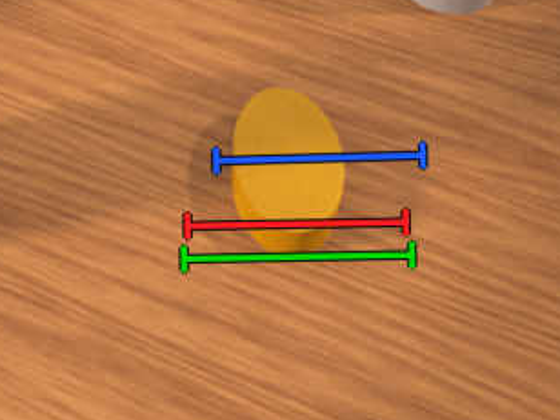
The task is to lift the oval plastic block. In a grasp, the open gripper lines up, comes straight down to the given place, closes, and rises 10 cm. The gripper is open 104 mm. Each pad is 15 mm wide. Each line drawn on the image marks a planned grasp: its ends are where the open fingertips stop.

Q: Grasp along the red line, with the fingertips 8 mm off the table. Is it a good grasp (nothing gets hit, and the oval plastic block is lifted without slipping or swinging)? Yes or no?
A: Yes
